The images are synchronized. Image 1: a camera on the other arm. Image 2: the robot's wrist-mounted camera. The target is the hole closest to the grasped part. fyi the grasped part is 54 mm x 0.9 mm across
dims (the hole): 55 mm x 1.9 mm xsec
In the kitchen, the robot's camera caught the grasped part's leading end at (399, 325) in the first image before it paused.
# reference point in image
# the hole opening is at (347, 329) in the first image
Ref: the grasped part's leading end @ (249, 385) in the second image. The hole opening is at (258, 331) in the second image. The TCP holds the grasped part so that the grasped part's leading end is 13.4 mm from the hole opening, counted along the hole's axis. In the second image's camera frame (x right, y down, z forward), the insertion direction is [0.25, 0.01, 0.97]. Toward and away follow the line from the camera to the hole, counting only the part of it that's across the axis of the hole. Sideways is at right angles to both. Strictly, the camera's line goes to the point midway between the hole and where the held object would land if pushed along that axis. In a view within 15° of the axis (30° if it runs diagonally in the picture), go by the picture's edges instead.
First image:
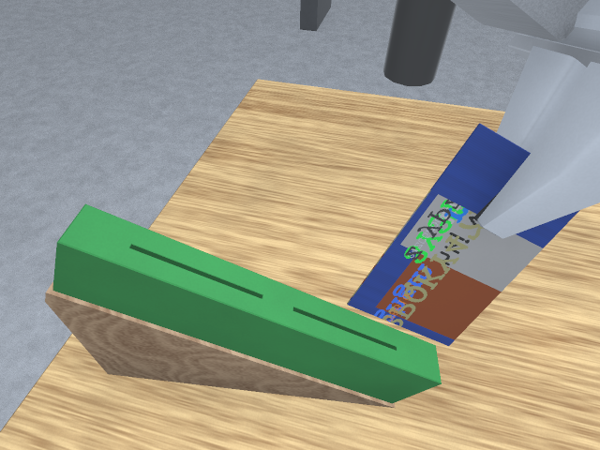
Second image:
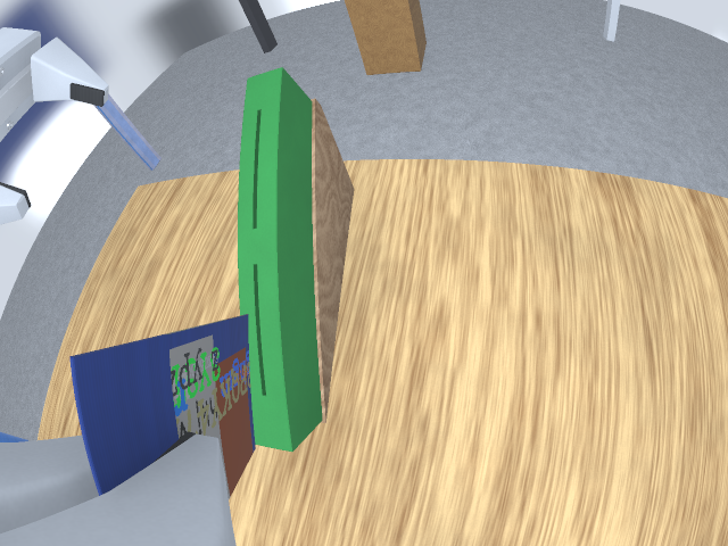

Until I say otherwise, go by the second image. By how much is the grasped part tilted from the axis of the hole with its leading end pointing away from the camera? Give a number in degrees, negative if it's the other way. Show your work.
Leading end at (249, 385)
30 mm back along its center line: (223, 412)
If it were straight, that would be at (196, 411)
The difference has a component of 20.2 px toward the camera
At about 2.17 px/mm, that's 20.2 / 2.17 = 9.3 mm
Its rear end leans asin(9.3 / 30) = 18° that way, so its leading end points away from the camera
=> 18
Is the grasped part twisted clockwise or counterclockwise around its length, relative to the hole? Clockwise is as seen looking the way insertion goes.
clockwise
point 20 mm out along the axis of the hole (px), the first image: (374, 310)
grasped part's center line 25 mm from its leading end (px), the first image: (433, 285)
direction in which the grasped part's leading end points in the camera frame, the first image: [-0.46, 0.78, 0.42]
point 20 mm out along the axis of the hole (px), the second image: (228, 340)
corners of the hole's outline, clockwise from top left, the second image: (253, 265), (256, 265), (265, 394), (262, 394)
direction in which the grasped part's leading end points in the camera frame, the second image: [-0.07, 0.05, 1.00]
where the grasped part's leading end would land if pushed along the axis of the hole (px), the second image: (267, 375)
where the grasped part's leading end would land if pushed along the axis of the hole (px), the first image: (380, 337)
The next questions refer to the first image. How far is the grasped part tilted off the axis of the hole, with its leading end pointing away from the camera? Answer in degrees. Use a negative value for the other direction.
-12
